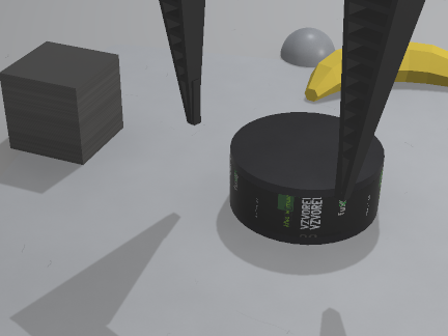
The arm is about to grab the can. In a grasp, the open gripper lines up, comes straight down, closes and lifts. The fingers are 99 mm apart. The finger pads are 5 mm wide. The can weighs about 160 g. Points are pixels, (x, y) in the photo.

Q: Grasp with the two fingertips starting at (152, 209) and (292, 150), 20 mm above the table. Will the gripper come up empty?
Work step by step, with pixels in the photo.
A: Way in: a finger hits the can at (292, 125).
Answer: Yes.
